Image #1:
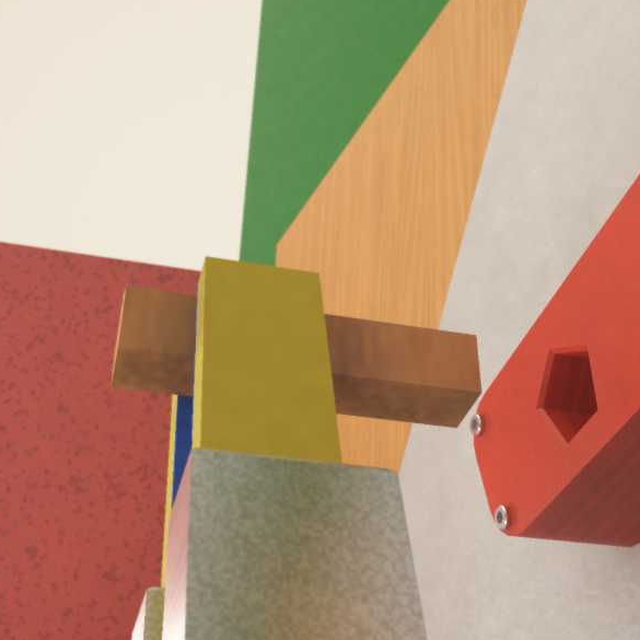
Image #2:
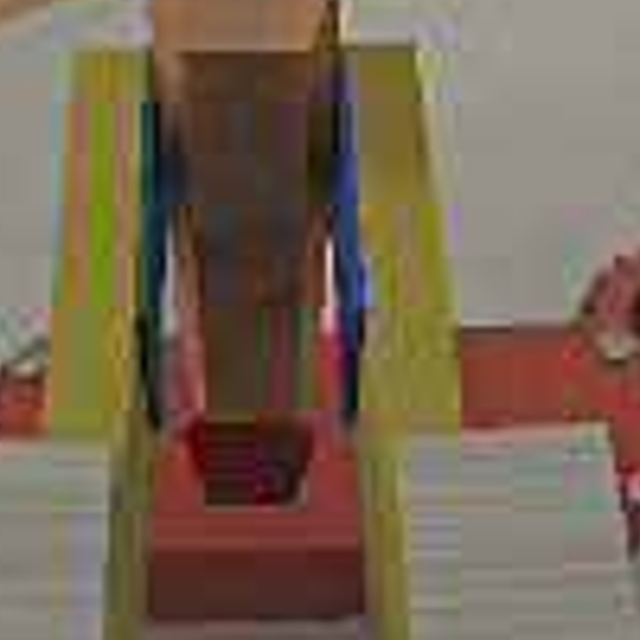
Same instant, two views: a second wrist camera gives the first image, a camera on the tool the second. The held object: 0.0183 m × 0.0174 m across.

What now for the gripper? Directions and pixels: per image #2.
It's lined up and straight, so guide it straight in.
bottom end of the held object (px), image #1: (460, 377)
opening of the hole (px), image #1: (565, 392)
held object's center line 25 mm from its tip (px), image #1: (336, 361)
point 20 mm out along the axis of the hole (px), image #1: (471, 379)
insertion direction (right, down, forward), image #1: [0.97, 0.14, 0.17]
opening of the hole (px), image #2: (251, 450)
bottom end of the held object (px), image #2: (251, 367)
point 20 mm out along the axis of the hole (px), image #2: (250, 377)
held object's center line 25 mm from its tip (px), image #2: (248, 251)
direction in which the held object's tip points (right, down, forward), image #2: [0.01, 0.72, 0.70]
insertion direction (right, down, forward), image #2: [0.01, 0.72, 0.70]
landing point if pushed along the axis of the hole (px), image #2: (252, 449)
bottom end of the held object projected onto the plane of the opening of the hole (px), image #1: (565, 391)
